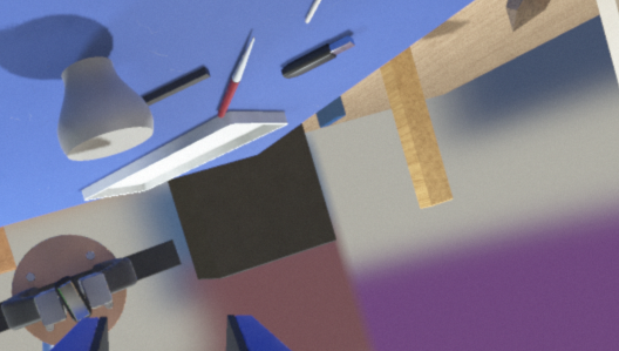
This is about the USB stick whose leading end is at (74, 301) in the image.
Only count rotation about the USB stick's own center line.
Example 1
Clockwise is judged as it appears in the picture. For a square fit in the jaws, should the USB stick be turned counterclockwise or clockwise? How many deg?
clockwise, 10 deg

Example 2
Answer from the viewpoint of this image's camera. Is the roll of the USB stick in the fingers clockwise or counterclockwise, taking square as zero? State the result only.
counterclockwise

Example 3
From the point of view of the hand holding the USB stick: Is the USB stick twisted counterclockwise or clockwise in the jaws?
clockwise

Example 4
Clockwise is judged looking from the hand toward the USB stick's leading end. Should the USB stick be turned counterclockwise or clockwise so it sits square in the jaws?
counterclockwise
